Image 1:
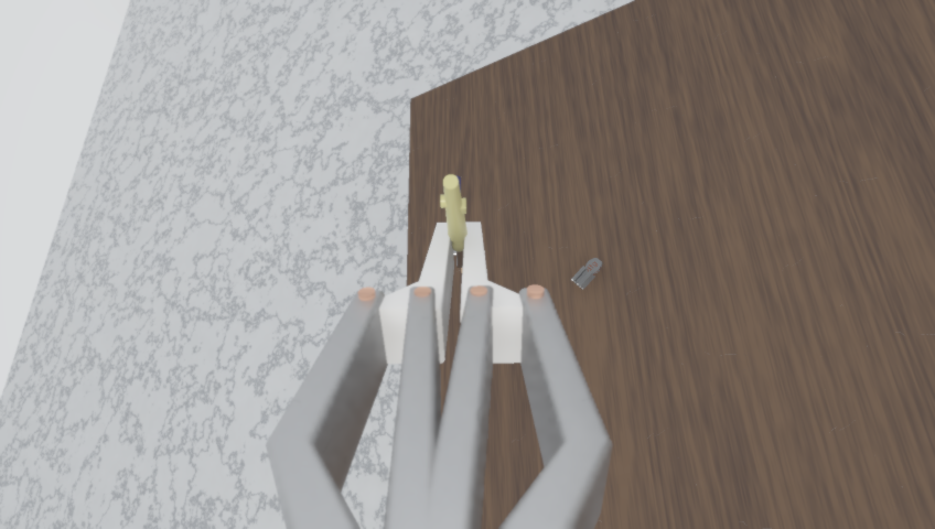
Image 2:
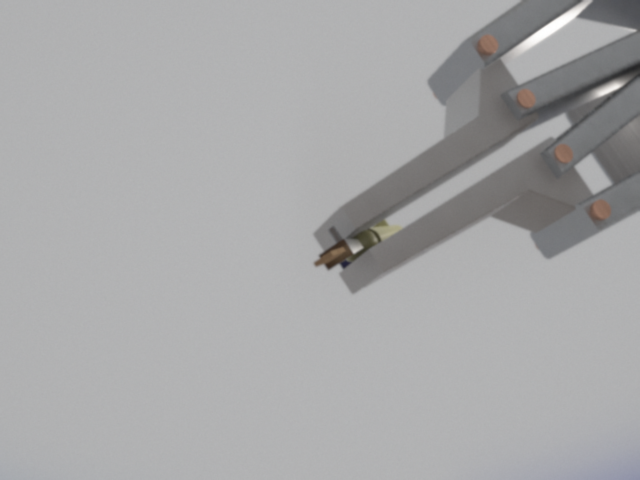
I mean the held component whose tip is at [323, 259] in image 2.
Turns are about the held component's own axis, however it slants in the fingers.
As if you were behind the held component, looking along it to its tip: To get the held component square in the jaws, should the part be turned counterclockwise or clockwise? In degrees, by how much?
Clockwise, 1°
